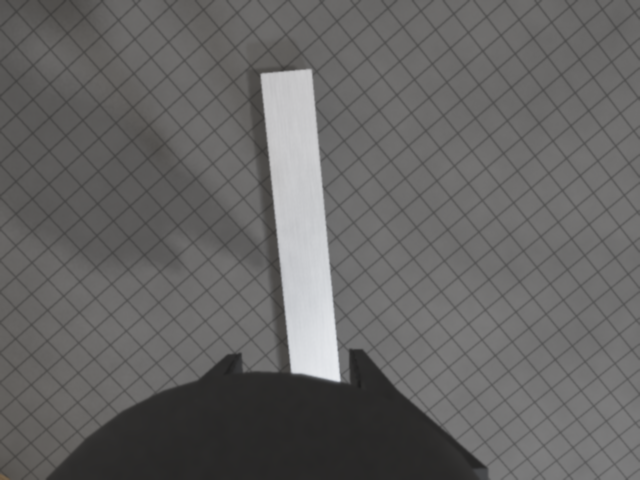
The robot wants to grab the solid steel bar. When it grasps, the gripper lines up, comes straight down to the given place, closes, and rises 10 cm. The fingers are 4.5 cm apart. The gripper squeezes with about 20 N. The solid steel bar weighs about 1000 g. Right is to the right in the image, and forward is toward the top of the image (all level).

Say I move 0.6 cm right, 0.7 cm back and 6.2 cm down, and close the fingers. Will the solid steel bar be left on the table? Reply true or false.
true
